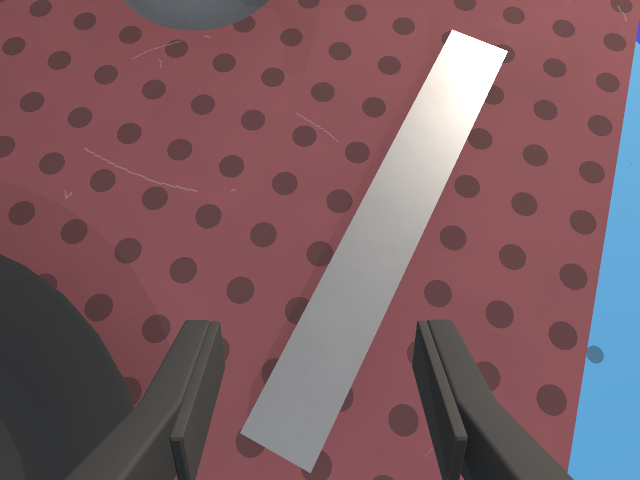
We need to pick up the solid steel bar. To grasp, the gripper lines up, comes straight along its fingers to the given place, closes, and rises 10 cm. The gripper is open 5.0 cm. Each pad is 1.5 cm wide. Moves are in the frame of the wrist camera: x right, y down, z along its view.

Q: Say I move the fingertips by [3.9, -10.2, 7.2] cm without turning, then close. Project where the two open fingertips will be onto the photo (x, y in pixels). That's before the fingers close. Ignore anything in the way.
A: [351, 61] and [471, 61]

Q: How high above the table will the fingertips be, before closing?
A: 6.0 cm

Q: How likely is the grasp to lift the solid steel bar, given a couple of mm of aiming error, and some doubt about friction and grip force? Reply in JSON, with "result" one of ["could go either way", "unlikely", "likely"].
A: {"result": "unlikely"}
